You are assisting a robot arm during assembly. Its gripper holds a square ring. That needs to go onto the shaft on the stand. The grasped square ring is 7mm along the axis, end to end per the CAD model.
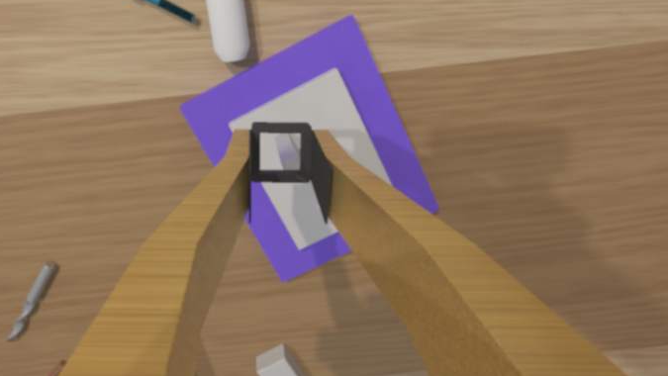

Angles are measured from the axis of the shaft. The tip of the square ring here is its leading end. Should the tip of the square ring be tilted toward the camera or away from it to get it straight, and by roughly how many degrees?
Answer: Toward the camera, 6°
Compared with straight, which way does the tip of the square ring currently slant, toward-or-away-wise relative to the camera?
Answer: Away from the camera
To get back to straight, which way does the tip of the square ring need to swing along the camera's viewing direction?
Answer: Toward the camera
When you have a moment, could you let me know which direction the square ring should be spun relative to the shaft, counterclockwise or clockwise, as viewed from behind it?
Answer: Counterclockwise
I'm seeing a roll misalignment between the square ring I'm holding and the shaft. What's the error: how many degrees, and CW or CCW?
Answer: 28° CW
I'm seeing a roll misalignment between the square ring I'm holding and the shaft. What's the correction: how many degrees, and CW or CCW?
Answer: 28° CCW
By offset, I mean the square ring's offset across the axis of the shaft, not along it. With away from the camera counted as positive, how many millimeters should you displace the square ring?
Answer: 18.4 mm
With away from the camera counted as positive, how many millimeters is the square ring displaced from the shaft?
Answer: -18.4 mm
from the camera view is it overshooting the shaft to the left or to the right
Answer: to the left
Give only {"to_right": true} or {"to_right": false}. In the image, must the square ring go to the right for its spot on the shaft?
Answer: {"to_right": true}
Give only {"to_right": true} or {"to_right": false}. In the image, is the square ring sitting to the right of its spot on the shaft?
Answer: {"to_right": false}
